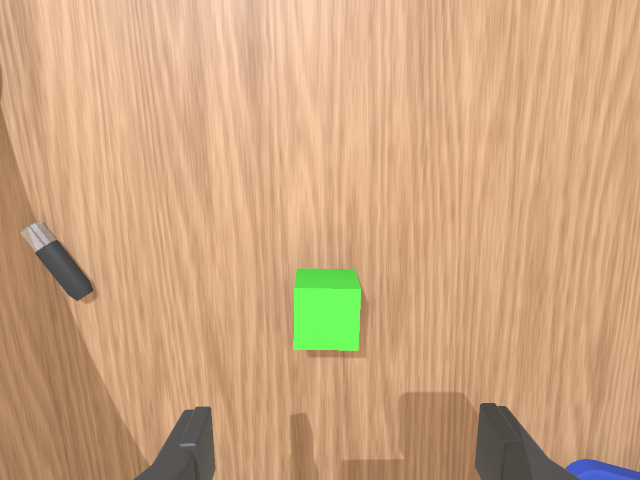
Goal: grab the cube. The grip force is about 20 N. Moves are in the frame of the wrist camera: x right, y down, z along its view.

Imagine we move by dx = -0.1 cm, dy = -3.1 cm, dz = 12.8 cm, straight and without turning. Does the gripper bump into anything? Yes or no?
No
